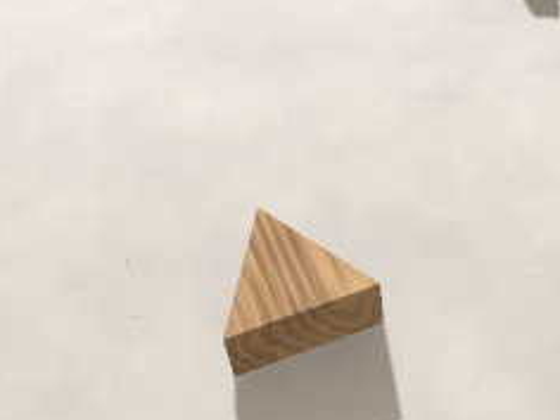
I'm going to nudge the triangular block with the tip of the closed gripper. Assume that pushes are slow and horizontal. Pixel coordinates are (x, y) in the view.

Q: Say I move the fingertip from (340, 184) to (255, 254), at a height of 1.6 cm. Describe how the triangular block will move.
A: It slides, and turns counterclockwise by about 30° (seen from above).
